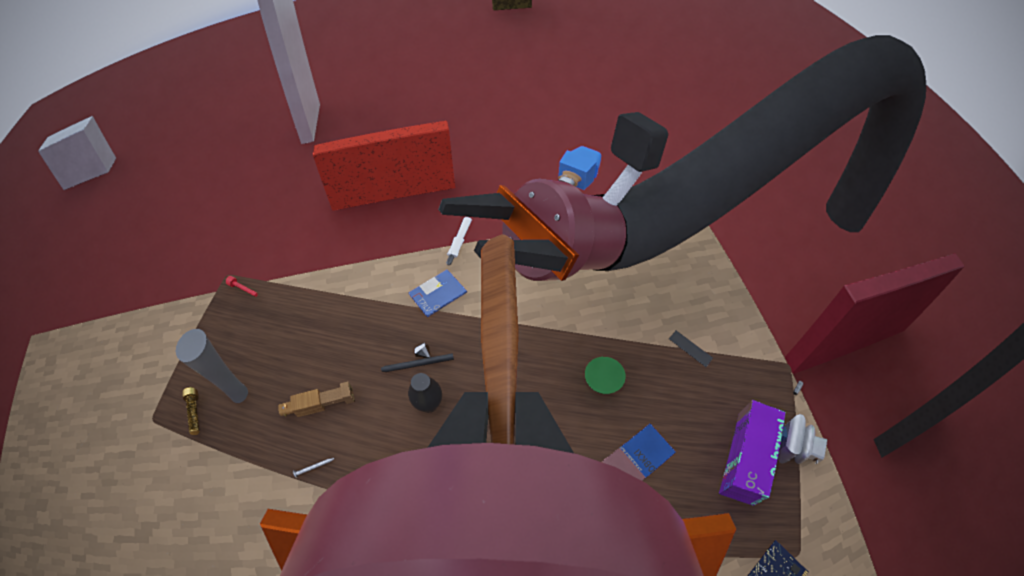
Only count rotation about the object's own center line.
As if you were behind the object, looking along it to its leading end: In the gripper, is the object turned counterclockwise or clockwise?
counterclockwise
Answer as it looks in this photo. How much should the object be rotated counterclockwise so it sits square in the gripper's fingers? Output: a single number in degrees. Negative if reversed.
-28.8
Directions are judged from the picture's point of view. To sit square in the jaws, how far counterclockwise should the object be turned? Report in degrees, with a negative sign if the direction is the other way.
-28.8
